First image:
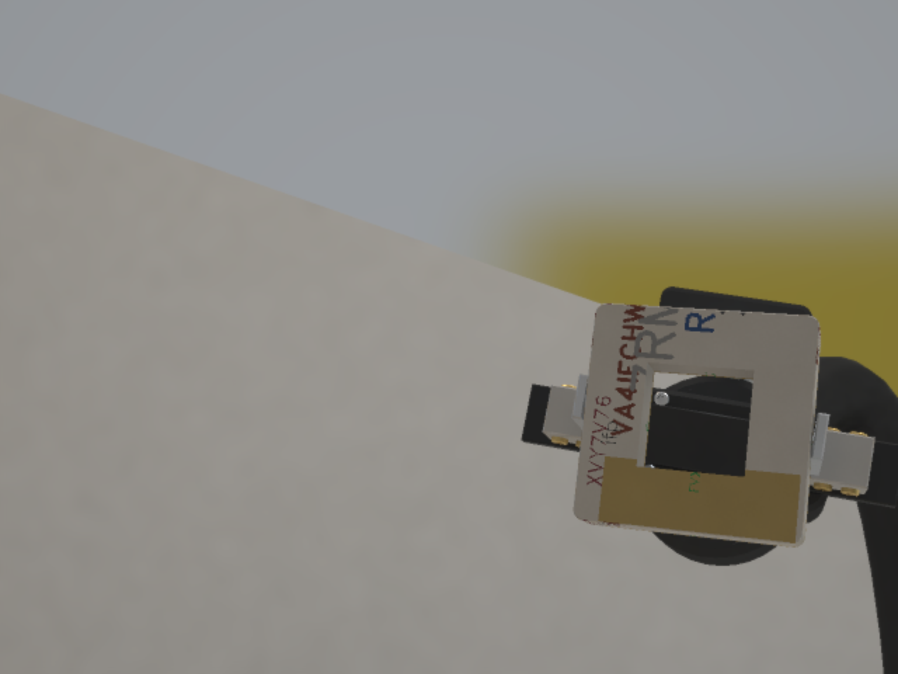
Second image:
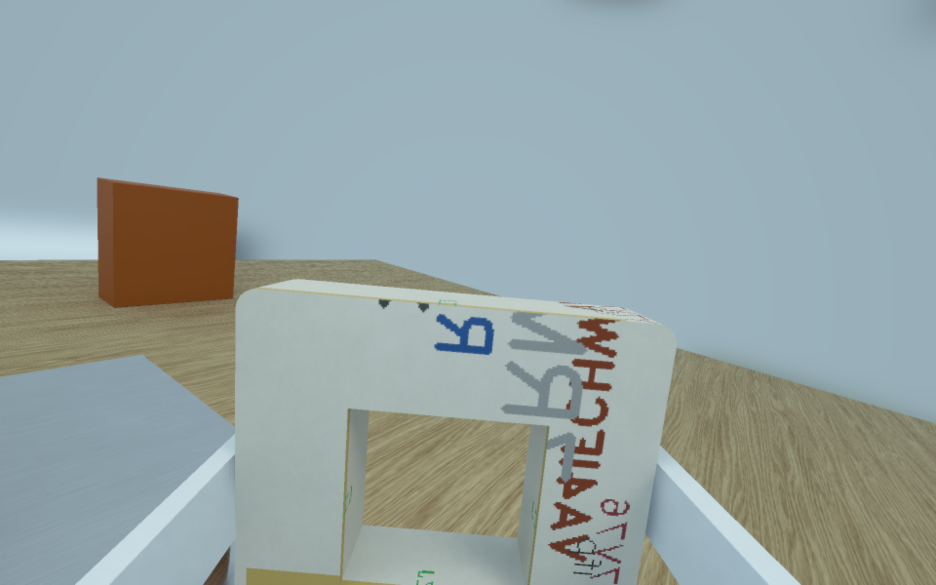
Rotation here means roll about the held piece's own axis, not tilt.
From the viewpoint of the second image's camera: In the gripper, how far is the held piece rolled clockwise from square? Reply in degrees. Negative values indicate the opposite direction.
4
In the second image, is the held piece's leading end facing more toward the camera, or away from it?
Away
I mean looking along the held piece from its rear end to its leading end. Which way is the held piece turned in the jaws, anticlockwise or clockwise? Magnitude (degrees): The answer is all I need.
Clockwise, 4°
